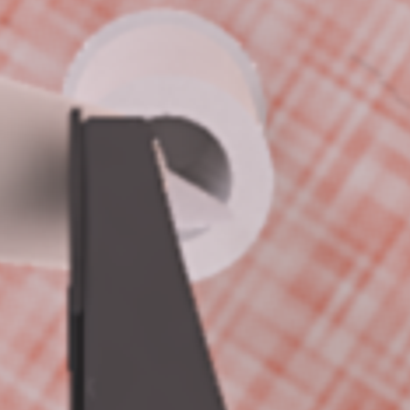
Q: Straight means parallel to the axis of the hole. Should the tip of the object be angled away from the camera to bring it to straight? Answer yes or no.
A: no
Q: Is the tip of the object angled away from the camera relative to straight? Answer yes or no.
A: yes
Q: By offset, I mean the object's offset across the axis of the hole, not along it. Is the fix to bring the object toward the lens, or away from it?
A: Toward the lens, 5 mm.
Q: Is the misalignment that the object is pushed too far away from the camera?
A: Yes
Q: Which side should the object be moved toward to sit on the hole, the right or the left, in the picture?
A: left
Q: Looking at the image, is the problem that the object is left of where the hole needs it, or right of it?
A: It's right of it.
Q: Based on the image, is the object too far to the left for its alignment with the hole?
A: No
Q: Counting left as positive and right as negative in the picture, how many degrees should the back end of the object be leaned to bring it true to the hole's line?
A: -22°
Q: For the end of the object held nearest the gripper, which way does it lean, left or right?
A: left
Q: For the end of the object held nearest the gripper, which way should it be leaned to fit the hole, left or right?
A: right
